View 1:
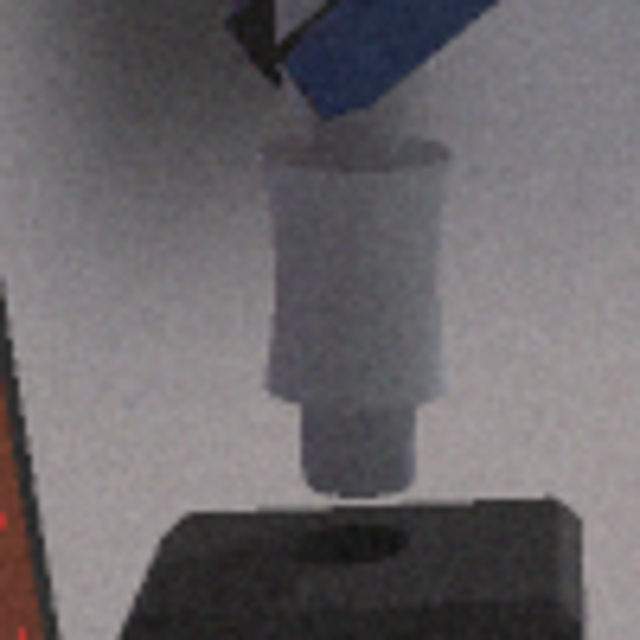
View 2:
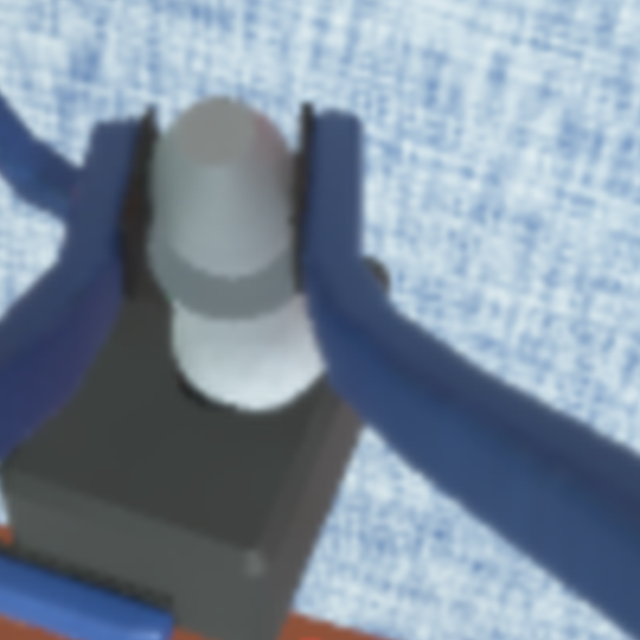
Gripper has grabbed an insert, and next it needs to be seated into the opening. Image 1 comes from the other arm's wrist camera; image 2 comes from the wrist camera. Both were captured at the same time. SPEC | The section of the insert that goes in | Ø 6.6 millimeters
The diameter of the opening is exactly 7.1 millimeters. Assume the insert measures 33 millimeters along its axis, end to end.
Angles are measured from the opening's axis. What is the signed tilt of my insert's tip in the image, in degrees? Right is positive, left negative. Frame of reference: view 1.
-3.9°
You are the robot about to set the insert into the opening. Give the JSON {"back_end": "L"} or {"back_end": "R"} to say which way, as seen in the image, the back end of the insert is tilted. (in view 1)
{"back_end": "R"}
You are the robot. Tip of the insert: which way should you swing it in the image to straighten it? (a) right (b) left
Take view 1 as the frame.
a
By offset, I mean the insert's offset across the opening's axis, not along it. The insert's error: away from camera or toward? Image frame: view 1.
Away from the camera.
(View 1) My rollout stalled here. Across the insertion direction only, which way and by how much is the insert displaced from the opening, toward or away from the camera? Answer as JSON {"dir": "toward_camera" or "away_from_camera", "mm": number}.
{"dir": "away_from_camera", "mm": 3}
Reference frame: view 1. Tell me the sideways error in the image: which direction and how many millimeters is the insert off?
Right, 1 mm
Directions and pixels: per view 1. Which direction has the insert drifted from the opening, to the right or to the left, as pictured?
It has drifted to the right.
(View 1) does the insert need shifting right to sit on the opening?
no
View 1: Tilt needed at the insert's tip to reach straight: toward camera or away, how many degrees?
Toward, 2.1°
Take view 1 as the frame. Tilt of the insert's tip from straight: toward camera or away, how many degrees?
Away, 2.1°
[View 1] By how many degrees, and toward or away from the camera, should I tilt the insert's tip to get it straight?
2.1 degrees, toward the camera.
